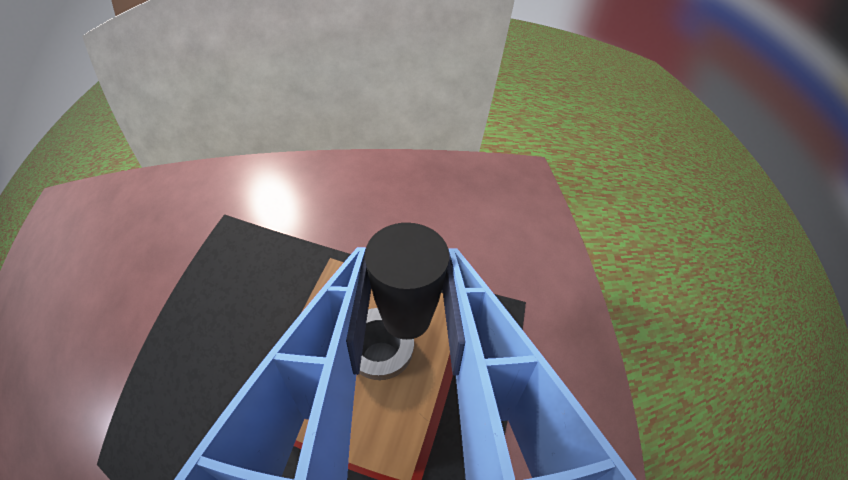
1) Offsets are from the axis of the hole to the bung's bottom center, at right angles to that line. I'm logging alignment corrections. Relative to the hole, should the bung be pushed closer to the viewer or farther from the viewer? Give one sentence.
It should be pushed farther from the viewer.
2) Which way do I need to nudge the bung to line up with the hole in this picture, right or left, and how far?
Left, 13 mm
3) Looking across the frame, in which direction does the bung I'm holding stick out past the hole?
To the right.
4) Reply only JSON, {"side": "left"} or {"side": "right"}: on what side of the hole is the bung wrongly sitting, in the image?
{"side": "right"}
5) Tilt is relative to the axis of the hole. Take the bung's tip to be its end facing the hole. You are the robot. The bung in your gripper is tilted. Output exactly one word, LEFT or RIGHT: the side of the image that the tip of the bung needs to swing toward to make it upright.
LEFT
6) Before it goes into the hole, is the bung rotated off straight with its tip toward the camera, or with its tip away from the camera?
It's rotated with its tip toward the camera.
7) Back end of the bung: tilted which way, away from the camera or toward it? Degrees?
Away from the camera, 5°
